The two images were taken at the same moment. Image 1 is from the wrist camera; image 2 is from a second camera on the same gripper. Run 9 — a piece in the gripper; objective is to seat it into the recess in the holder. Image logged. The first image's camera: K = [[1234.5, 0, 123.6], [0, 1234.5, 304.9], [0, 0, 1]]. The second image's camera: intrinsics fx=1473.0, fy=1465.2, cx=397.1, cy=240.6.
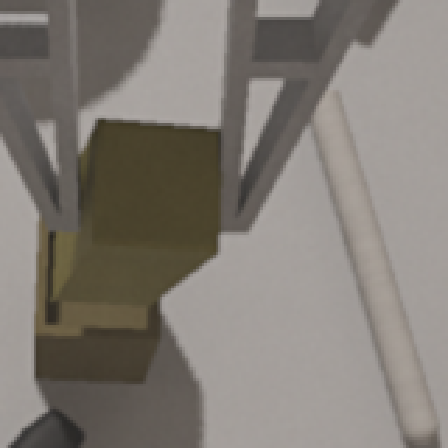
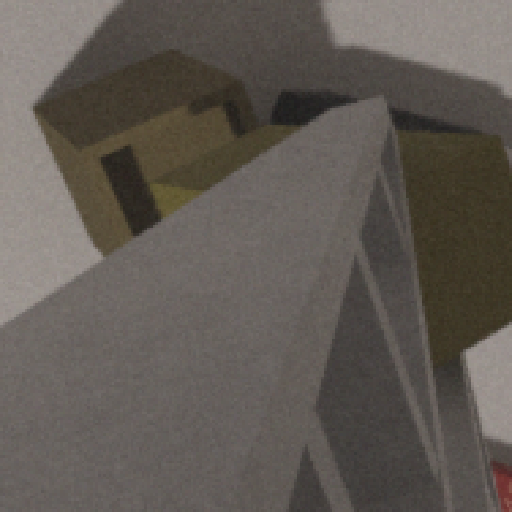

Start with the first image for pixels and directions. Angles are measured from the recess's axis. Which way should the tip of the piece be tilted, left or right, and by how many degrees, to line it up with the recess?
Right, 6.1 degrees
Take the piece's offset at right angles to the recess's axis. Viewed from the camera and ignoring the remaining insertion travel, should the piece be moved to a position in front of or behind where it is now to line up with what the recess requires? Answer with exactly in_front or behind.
behind
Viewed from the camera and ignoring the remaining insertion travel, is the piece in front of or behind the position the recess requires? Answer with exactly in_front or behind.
in_front
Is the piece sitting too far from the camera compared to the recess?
No
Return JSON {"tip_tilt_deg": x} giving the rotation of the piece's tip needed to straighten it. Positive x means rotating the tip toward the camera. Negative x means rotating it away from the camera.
{"tip_tilt_deg": 7.8}
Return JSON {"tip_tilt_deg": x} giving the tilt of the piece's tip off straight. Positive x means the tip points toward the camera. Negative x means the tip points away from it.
{"tip_tilt_deg": -7.8}
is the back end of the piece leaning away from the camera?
no
